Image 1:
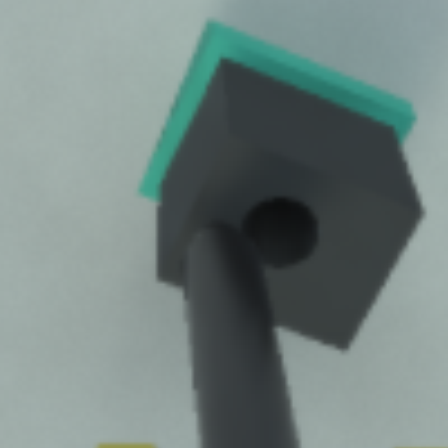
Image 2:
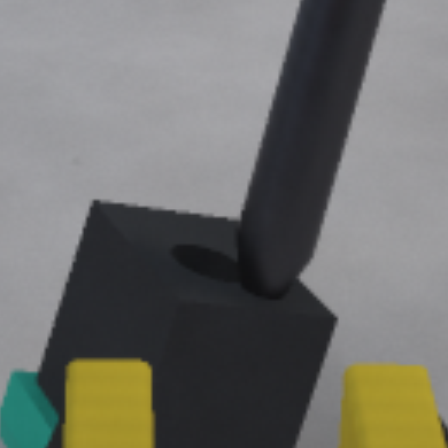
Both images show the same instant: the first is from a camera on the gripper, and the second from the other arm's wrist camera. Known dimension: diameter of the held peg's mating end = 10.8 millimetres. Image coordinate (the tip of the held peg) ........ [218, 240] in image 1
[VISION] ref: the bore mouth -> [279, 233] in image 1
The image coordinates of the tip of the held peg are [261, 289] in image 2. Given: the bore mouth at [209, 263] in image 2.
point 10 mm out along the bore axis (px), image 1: [285, 270]
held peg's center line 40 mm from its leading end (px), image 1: [245, 422]
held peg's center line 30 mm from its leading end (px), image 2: [321, 77]
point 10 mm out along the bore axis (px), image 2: [231, 195]
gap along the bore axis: 0.3 mm
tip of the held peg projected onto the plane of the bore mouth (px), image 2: [261, 292]
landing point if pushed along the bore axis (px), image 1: [218, 239]
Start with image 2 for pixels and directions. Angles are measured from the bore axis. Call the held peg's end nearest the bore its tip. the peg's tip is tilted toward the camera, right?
yes
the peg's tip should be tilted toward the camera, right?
no
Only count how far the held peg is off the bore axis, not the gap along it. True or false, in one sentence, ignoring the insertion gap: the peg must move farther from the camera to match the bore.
True, it must move farther from the camera.
